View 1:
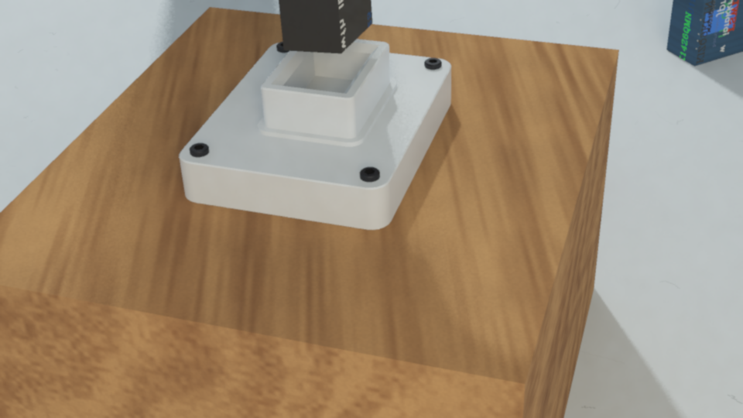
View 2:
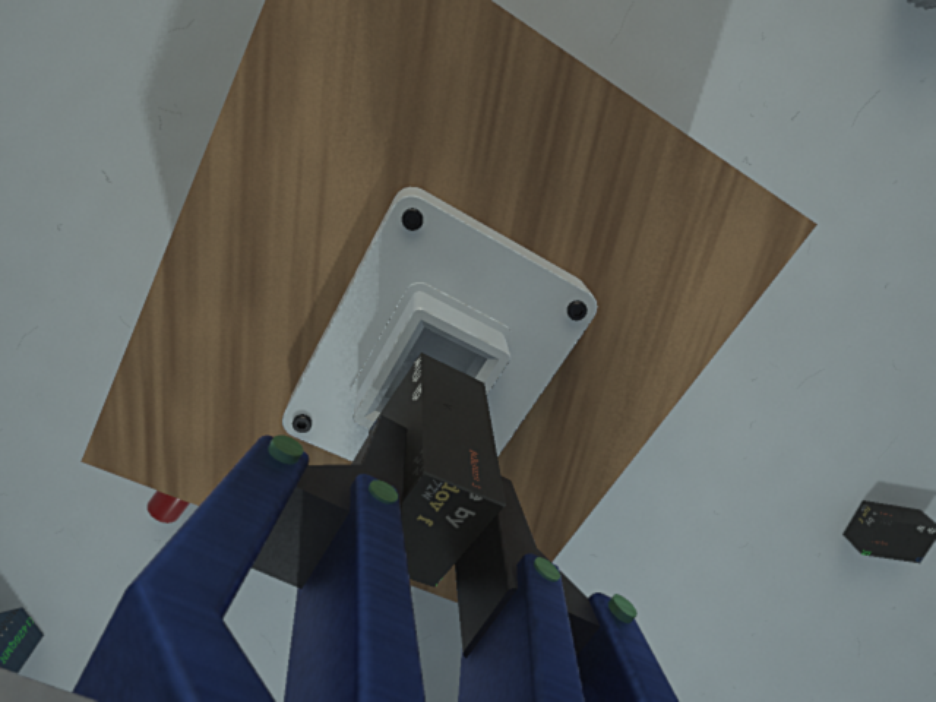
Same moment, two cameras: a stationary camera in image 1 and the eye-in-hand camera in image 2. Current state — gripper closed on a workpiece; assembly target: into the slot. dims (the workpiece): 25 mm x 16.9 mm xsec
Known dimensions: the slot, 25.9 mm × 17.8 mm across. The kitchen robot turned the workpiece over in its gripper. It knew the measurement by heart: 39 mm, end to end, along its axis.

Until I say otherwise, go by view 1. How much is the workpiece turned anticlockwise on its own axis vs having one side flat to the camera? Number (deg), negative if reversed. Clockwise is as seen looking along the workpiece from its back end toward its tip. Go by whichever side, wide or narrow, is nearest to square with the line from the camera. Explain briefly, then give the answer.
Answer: Across its tip, its midline runs from (301, 35) to (358, 38)
Square to the camera, that would run from (299, 39) to (359, 34)
So it's rolled about 23° clockwise
Answer: -23
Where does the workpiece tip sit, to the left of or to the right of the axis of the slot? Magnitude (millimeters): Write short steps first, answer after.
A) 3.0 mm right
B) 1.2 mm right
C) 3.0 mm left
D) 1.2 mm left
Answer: Tip at (329, 37), slot at (326, 64)
Gap along the axis ≈ 7.9 mm
Pushed straight in, it lands at (331, 62)
Its miss has a component of 4.4 px to the right
Scale that way ≈ 3.56 px/mm
Offset = 4.4 / 3.56 = 1.2 mm
Answer: B
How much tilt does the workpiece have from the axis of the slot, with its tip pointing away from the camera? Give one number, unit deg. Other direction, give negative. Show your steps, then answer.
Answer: Tip at (329, 37)
10 mm back along its center line: (326, 2)
If it were straight, that would be at (327, 3)
The difference has a component of 1.9 px further from the camera
At about 1.52 px/mm, that's 1.9 / 1.52 = 1.2 mm
Its back end leans asin(1.2 / 10) = 7° that way, so its tip points nearer to the camera
Answer: -7
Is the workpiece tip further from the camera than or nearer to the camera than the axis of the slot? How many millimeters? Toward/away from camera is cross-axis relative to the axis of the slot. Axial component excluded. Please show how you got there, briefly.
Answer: View 1: tip at (329, 37), slot at (326, 64)
View 2: tip at (425, 406), slot at (430, 388)
Let g be the gap along the axis, d the offset away from view 1's camera, and s the offset to the right in view 1
s ≈ 1.2 mm
In view 1 it looks 7.3 mm out along the axis: 0.89 g + 0.45 d = 7.3
In view 2 it looks 4.0 mm out along the axis: 0.46 g + 0.88 d - 0.15 s = 4.0
Solving: g = 7.9 mm, d = 0.6 mm
Answer: Further, 0.6 mm
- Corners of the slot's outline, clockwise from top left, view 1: (312, 40), (370, 47), (341, 89), (280, 81)
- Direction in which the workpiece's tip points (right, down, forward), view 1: [0.07, 0.88, 0.46]
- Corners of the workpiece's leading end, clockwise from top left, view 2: (421, 351), (484, 382), (430, 455), (369, 429)
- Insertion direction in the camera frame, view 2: [-0.07, -0.40, 0.91]
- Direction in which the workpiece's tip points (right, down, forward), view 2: [-0.08, -0.52, 0.85]
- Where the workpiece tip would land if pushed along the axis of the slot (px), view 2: (425, 390)
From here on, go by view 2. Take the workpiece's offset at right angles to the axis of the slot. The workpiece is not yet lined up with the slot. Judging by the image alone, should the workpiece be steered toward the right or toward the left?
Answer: Toward the right
